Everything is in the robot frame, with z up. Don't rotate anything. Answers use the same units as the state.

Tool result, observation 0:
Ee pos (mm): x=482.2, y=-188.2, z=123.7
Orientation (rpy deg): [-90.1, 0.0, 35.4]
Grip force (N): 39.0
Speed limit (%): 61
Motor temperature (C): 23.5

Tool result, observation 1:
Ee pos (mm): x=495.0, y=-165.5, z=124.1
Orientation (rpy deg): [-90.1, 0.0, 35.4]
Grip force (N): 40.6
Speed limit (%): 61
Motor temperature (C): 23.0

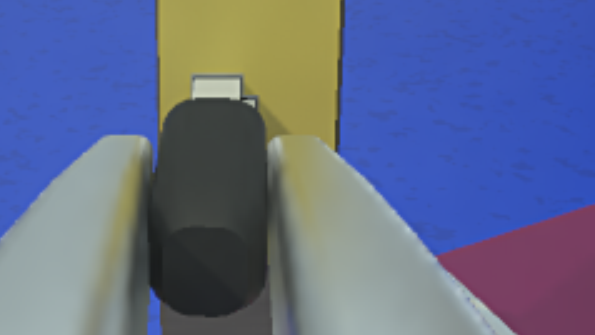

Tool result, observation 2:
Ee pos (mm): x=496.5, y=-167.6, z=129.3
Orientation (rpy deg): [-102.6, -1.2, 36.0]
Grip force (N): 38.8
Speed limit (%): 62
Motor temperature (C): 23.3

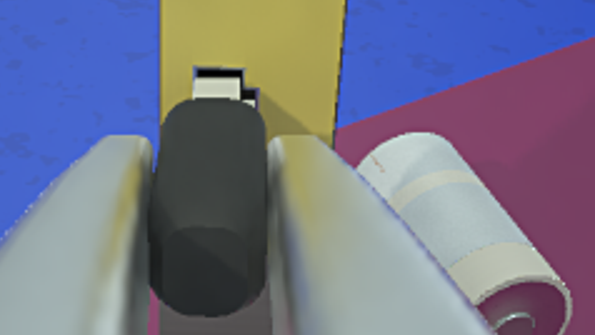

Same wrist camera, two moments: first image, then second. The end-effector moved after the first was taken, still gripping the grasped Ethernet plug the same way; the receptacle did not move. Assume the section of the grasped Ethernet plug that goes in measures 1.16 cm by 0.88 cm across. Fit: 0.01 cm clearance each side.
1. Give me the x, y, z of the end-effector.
x=496.5, y=-167.6, z=129.3

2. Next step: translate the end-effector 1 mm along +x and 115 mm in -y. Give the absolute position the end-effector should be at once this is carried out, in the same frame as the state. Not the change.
x=497.5, y=-282.6, z=129.3

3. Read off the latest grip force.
38.8 N

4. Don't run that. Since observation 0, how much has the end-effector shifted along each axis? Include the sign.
x=14.3, y=20.6, z=5.6
